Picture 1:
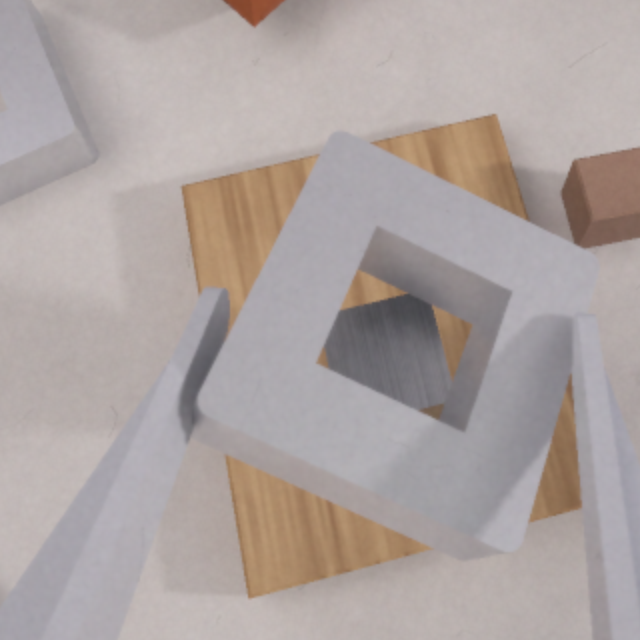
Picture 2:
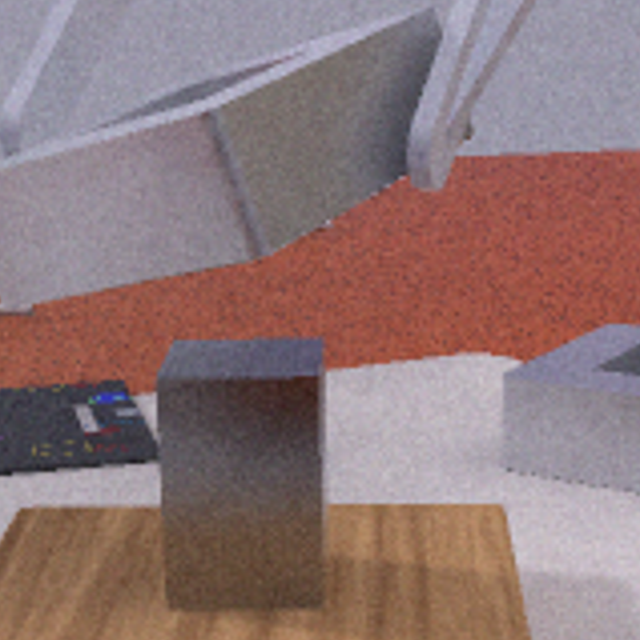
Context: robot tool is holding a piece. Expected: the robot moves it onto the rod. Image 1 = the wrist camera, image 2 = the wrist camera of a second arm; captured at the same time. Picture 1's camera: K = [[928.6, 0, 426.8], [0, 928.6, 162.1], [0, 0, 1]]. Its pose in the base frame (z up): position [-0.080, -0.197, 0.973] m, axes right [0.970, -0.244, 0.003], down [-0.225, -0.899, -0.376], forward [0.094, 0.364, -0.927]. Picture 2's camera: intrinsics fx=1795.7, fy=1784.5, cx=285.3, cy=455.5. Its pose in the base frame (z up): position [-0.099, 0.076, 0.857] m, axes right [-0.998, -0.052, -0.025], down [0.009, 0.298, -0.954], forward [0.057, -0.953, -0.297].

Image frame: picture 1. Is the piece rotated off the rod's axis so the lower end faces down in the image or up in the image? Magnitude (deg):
Down, 5 degrees

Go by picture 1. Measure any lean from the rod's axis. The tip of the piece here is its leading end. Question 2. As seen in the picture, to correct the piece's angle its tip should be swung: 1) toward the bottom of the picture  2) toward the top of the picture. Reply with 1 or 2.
2

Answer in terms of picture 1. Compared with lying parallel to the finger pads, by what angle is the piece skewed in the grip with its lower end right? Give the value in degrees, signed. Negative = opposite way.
-18

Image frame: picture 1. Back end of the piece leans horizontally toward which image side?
Right

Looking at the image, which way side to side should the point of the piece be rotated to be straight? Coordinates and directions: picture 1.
Right

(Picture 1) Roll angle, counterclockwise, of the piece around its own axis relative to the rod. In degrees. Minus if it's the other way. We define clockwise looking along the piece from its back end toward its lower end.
-36

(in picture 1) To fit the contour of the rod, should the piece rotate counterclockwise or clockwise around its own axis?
Counterclockwise

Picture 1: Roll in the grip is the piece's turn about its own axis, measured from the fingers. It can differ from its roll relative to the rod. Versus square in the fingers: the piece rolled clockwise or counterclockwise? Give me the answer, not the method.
Clockwise

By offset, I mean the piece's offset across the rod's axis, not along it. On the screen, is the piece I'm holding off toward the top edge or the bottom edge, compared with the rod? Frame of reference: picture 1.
bottom
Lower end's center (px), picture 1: (387, 356)
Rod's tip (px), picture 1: (386, 357)
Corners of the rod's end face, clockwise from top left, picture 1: (317, 315), (427, 288), (456, 400), (341, 429)
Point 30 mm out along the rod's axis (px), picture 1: (378, 322)
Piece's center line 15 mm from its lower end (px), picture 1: (412, 331)
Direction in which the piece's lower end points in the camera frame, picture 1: [-0.30, 0.43, 0.85]
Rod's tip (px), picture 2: (243, 357)
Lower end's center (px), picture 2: (239, 222)
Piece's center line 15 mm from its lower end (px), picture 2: (201, 118)
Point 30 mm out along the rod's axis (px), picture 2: (235, 139)
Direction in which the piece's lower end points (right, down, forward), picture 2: [0.33, 0.90, 0.27]
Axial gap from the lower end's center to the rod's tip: 18.3 mm
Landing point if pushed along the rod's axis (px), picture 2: (244, 351)
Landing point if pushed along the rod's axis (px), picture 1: (390, 374)
